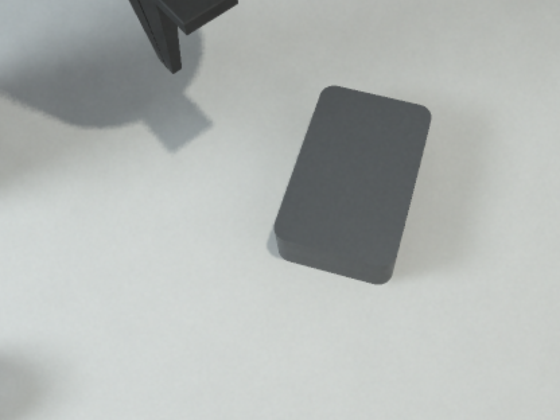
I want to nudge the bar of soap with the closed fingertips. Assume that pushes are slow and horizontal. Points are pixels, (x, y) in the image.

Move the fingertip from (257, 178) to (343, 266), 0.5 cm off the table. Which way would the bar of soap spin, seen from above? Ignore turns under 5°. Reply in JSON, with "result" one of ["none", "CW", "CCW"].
{"result": "CCW"}
